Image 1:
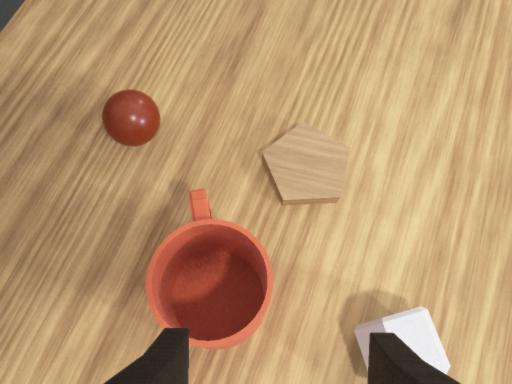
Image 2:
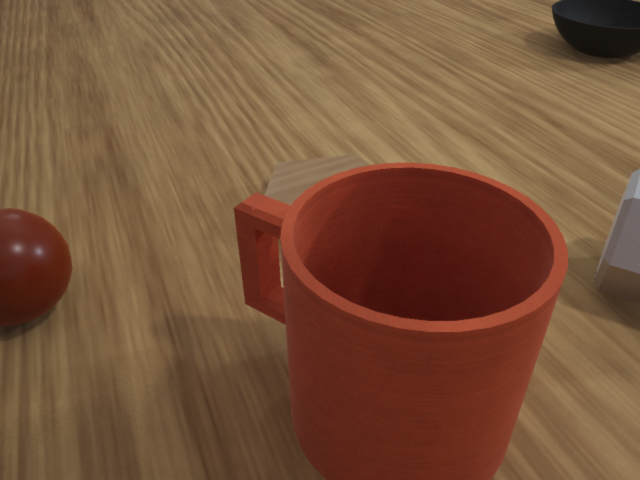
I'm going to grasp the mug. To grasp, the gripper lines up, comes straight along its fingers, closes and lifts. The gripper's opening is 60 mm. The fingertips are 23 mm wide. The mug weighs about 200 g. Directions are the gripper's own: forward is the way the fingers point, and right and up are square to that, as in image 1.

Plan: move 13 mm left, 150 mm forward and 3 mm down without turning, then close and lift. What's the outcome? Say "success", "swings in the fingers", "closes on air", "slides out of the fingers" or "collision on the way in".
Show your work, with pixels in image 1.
Open fingertips: [202, 264] and [289, 266]
Their height above the table: 57 mm
Way in: clear.
The fingers overlap it by 30 mm from their tips.
Width at the pads: 11 mm
Once gripped, the pads press on it about 10° from head-on.
Weight: about 200 g
Center of mass: [214, 282]
The pads can hold that.
Answer: success
